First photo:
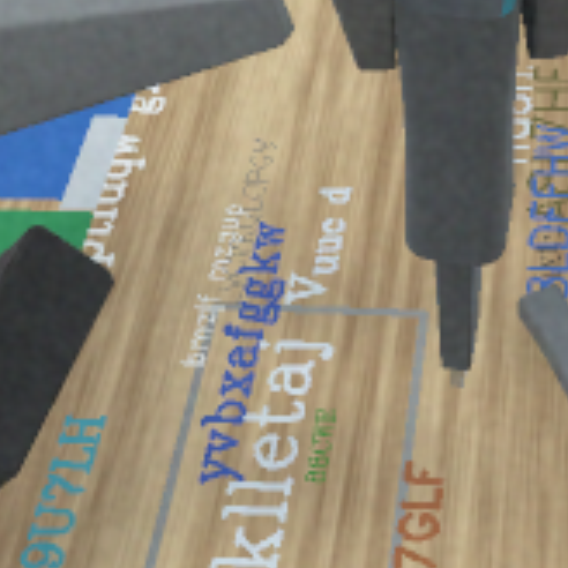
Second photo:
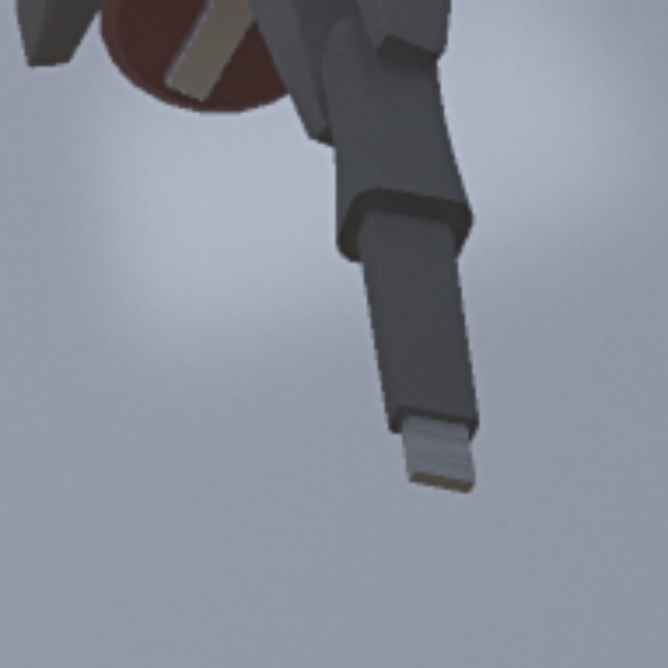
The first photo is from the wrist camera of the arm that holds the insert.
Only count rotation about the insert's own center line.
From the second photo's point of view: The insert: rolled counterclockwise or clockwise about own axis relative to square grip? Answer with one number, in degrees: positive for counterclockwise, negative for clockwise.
13.7

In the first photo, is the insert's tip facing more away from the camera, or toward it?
away

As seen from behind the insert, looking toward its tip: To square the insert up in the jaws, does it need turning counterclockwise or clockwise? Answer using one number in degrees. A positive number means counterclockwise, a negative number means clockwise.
13.7
